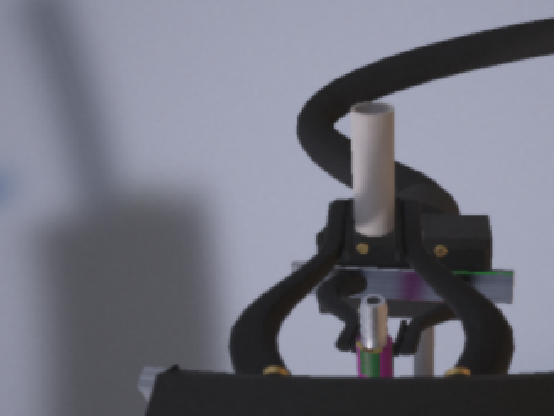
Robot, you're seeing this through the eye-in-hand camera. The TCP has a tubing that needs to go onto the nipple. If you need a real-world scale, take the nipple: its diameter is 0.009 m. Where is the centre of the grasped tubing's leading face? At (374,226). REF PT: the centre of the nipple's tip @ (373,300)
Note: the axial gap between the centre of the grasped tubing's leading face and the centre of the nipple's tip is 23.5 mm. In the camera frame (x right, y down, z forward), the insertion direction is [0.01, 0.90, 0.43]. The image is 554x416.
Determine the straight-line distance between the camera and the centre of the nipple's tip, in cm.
16.8 cm

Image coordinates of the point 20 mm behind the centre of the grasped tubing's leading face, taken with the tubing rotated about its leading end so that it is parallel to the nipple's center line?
(373,161)

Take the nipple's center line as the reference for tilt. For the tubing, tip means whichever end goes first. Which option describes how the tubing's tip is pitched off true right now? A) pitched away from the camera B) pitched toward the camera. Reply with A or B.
A

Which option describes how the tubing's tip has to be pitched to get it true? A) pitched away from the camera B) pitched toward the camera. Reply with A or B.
B

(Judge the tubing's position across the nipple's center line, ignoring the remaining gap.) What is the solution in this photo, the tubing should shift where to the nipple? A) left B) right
A

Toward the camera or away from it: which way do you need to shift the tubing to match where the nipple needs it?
Toward

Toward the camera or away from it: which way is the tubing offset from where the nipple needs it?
Away
